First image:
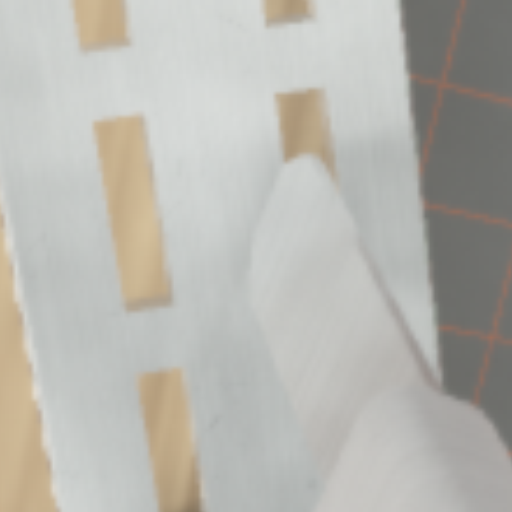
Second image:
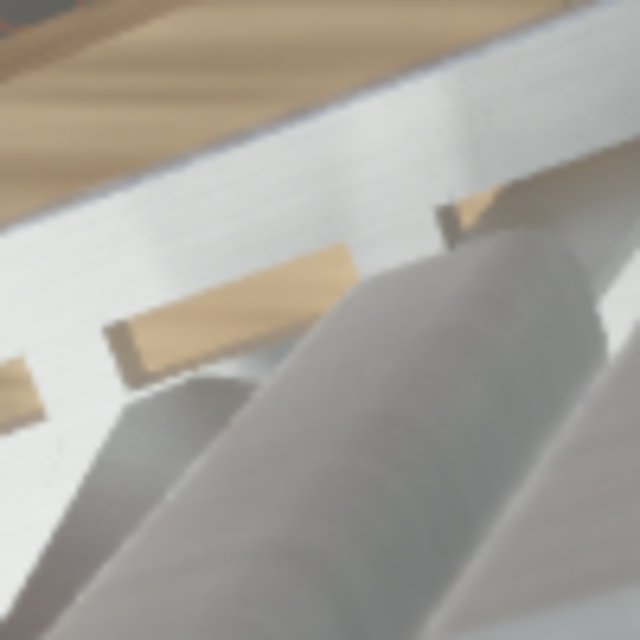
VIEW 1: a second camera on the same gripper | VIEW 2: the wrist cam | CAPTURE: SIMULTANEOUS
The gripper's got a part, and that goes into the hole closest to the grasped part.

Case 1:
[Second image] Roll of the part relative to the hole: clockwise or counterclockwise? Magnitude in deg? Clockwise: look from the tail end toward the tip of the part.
30° clockwise
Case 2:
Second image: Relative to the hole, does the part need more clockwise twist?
No.
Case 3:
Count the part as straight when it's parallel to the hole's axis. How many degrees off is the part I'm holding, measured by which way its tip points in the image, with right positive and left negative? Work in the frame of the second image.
-7°
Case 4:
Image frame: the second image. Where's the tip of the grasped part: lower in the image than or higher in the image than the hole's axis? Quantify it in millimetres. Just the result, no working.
4.0 mm lower
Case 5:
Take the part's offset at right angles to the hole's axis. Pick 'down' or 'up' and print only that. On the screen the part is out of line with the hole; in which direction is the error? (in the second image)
down
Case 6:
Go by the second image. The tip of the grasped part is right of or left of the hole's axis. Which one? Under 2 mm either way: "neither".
right
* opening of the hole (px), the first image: (313, 187)
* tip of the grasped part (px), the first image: (271, 200)
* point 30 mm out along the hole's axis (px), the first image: (384, 258)
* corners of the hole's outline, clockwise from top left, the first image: (275, 94), (325, 86), (349, 276), (300, 284)
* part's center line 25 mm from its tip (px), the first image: (311, 288)
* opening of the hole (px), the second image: (233, 319)
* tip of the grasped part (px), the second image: (255, 386)
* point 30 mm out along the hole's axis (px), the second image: (89, 474)
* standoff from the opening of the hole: 1.3 mm
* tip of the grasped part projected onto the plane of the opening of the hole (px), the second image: (260, 379)
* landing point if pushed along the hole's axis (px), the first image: (268, 197)
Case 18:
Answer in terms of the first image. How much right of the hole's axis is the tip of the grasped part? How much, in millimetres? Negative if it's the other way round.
-4.7
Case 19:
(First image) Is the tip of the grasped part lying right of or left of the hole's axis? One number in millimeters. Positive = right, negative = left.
-4.7
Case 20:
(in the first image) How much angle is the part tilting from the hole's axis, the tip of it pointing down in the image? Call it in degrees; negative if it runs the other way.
-6
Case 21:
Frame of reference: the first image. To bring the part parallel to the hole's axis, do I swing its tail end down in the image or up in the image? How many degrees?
6° up
